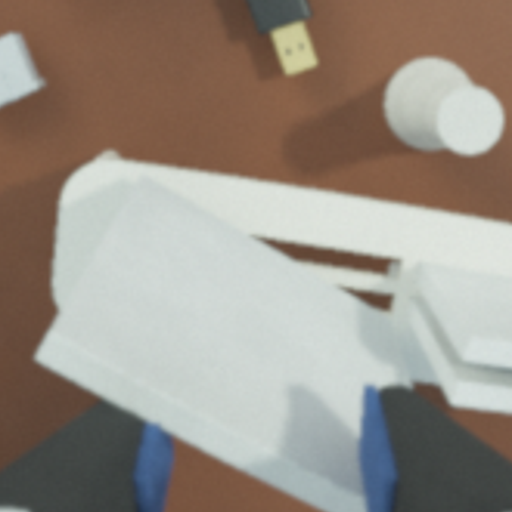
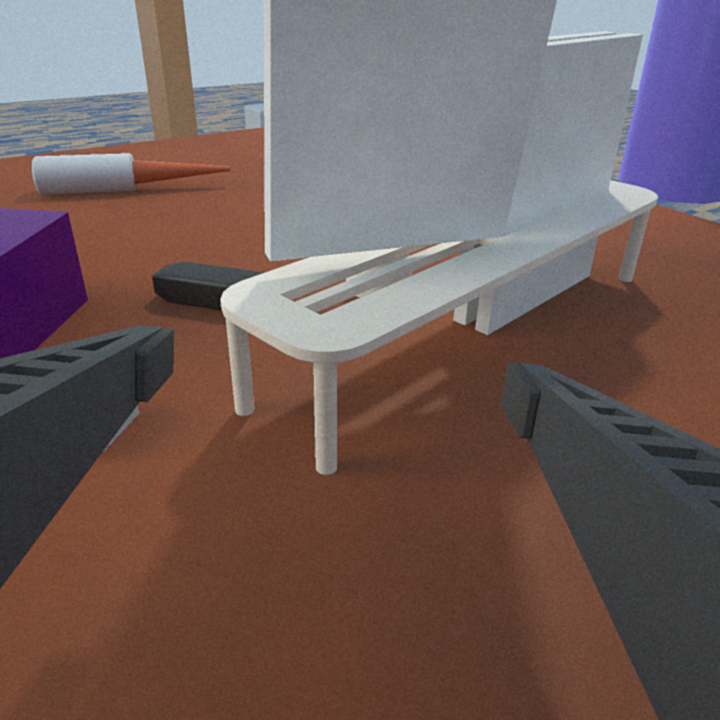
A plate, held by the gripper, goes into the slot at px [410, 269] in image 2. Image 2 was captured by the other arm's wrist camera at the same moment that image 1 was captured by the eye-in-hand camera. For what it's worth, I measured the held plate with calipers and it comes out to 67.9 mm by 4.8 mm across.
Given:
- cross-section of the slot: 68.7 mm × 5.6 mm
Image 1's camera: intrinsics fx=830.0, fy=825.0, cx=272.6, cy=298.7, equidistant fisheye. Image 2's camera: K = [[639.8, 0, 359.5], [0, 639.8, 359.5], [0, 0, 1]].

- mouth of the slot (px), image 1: (253, 283)
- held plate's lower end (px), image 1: (265, 256)
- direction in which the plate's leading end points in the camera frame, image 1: [0.00, -0.39, 0.92]
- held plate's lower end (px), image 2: (391, 244)
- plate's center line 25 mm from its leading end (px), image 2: (402, 150)
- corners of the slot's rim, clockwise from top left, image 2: (304, 306), (479, 234), (495, 240), (320, 315)
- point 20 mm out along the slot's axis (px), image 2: (415, 193)
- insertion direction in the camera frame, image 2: [-0.02, 0.85, 0.52]
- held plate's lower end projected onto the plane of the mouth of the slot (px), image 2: (390, 259)
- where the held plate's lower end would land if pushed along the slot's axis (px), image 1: (264, 251)
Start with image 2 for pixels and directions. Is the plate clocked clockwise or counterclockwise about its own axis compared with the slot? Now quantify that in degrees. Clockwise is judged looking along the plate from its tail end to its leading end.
clockwise, 23 degrees
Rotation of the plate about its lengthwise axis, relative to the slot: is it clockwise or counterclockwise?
clockwise
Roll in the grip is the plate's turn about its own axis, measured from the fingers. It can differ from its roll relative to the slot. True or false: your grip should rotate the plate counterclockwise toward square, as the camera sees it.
True
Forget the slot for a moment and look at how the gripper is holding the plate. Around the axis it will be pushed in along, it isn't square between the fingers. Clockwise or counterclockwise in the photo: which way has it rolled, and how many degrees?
clockwise, 32 degrees
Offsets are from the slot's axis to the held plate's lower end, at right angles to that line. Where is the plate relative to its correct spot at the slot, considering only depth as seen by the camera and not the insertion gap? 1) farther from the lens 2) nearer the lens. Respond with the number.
1
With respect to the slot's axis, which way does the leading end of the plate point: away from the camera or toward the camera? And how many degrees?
away, 3 degrees
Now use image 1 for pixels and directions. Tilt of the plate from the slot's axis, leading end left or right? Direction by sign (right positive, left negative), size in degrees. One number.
+1
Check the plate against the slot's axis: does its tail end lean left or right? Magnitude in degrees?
left, 1 degree
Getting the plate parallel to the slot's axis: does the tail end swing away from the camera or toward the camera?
toward
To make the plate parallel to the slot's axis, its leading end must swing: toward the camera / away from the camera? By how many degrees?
away, 5 degrees
